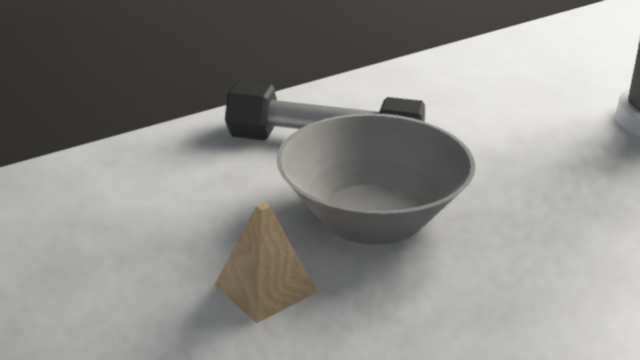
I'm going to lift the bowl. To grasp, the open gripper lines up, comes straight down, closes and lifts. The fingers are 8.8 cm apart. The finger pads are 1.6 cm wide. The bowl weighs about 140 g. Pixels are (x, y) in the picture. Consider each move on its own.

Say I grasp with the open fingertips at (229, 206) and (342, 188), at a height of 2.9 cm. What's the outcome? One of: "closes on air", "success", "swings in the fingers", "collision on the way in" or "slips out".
swings in the fingers

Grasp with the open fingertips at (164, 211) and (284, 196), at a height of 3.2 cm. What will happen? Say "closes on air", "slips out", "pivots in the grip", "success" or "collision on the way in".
collision on the way in
